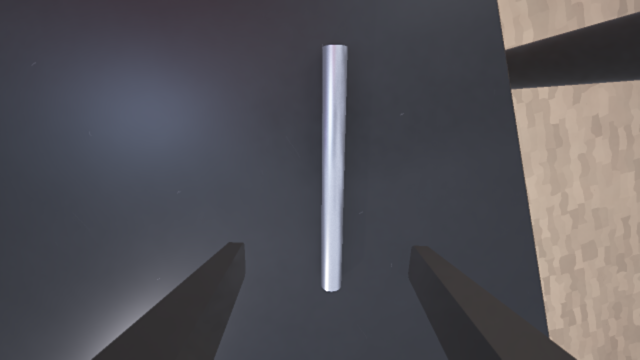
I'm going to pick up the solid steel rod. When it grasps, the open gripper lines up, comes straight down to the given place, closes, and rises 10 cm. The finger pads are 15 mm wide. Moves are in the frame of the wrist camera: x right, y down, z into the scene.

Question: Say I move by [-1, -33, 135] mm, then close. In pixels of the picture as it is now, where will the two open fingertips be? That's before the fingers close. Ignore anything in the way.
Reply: [284, 178] and [359, 180]

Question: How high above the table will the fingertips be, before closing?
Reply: 8 mm

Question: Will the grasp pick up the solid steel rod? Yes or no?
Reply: Yes

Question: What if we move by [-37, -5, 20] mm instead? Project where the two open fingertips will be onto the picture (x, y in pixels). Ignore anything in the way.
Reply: [178, 235] and [319, 237]

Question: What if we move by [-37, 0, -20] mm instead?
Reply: [118, 274] and [320, 277]

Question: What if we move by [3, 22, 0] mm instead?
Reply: [251, 310] and [416, 312]

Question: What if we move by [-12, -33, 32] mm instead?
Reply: [238, 178] and [367, 181]
